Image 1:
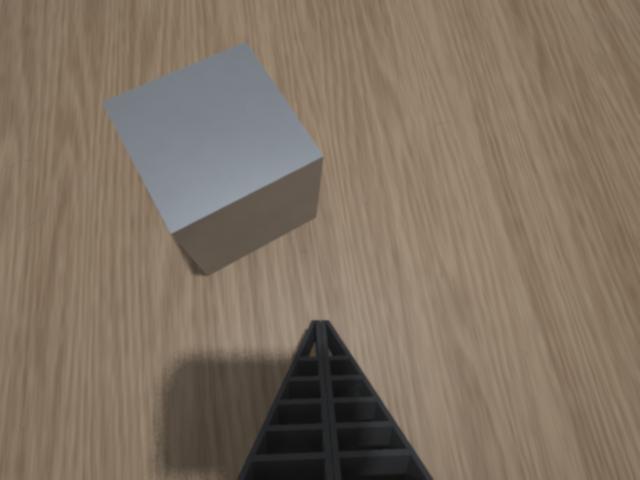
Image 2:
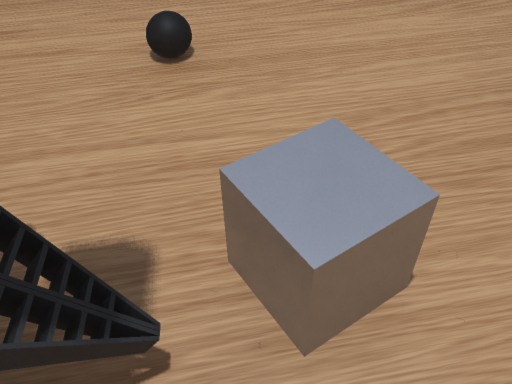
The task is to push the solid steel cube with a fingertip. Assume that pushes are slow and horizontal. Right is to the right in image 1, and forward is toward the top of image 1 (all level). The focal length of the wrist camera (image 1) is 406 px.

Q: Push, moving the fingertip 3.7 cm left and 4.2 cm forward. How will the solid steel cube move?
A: It slides, and turns clockwise by about 10° (seen from above).

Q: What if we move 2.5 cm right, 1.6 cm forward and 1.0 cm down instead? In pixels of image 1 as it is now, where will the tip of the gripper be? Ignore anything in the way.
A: (380, 292)

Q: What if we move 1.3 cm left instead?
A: (285, 329)

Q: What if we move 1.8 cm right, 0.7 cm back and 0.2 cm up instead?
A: (372, 349)
